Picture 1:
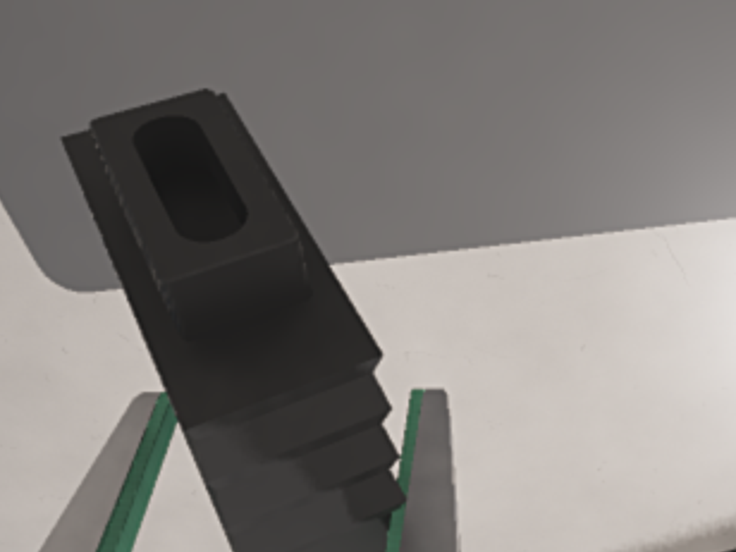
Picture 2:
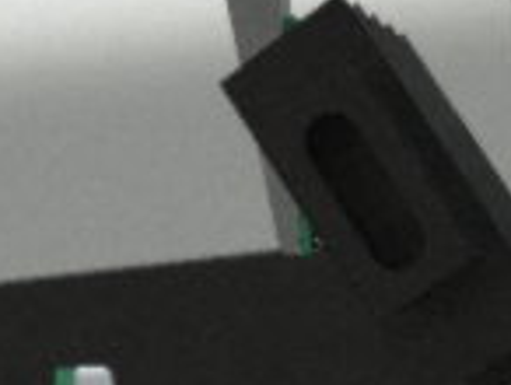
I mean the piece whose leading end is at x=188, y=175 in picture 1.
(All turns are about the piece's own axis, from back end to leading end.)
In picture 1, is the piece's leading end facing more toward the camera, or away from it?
Toward

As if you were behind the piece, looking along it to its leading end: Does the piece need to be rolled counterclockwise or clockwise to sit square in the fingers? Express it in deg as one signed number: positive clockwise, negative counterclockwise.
-30
